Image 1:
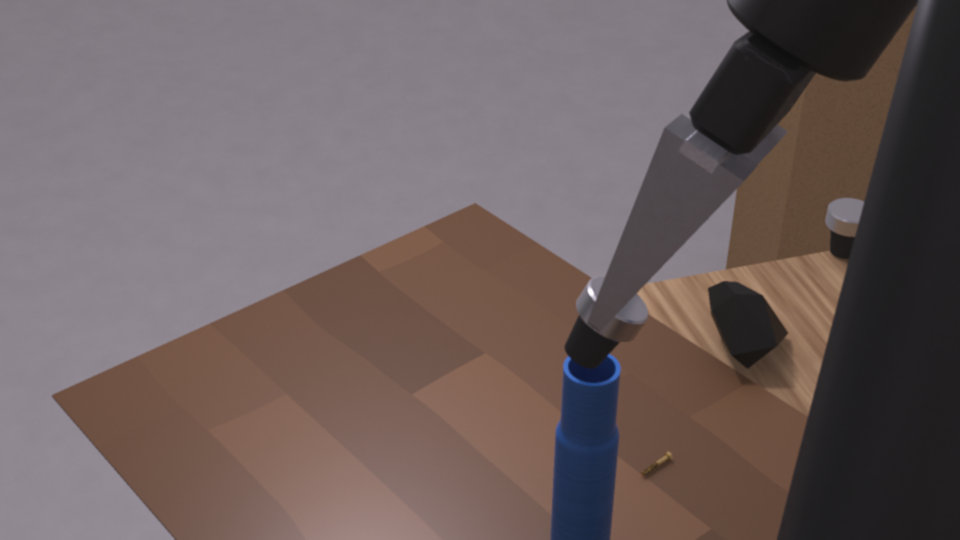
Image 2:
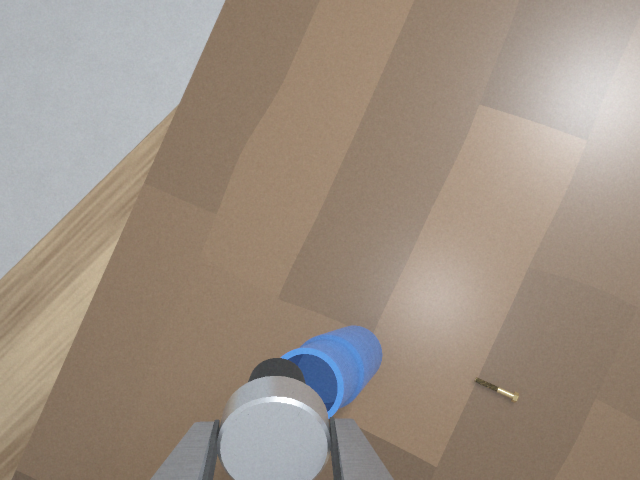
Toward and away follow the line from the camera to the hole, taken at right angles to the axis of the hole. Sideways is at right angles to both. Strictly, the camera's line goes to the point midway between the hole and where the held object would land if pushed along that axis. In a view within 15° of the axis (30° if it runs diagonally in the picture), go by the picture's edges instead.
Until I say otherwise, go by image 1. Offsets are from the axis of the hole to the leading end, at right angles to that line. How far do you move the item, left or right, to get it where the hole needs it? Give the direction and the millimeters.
5.1 mm right

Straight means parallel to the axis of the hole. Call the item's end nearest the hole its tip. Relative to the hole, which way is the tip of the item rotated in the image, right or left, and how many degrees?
Left, 26 degrees

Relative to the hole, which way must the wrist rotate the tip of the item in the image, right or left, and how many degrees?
Right, 26 degrees

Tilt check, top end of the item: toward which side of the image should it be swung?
Left

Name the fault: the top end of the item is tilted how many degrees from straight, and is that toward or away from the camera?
5 degrees away from the camera

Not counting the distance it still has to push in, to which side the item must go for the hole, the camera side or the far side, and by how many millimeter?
To the far side, 5.8 mm.

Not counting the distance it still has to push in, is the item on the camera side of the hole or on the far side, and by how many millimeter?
On the camera side, 5.8 mm.

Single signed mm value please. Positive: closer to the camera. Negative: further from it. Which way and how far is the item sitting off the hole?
5.8
